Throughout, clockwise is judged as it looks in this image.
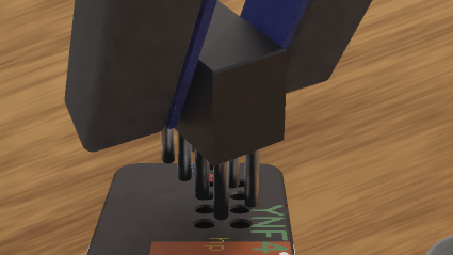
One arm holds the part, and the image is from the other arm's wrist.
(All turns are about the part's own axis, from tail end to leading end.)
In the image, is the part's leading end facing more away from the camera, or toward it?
Away

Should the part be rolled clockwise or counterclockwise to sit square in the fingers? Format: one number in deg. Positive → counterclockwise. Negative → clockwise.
-5
